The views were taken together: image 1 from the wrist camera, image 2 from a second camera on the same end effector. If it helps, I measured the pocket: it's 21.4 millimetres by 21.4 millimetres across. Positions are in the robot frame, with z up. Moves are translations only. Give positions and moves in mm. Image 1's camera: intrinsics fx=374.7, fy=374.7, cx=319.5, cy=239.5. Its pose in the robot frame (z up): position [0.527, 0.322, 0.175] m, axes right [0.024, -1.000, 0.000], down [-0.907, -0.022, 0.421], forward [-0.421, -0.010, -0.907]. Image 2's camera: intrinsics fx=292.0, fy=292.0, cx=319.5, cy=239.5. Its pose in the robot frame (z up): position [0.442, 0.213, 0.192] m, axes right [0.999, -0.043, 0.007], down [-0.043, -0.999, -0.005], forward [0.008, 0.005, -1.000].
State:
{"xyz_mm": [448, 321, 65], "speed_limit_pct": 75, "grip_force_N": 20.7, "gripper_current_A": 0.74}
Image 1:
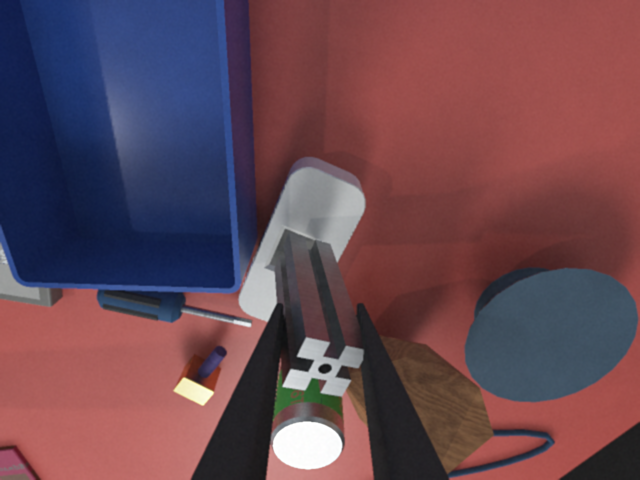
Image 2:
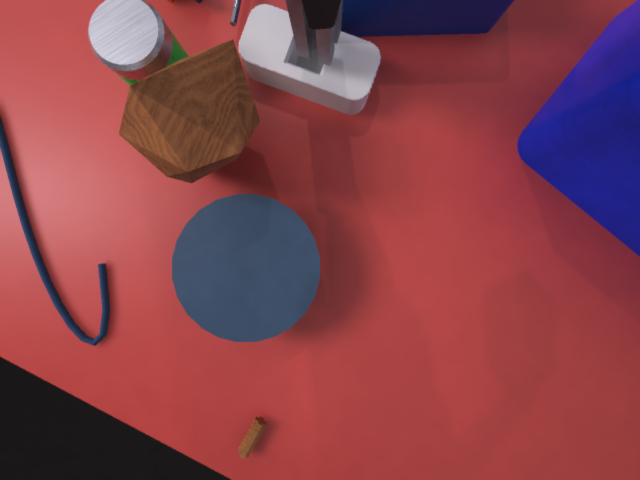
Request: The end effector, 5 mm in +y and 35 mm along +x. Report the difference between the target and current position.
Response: [35, 5, 0]

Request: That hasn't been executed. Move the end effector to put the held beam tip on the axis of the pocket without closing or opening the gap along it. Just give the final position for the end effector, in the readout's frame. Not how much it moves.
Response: [442, 324, 65]
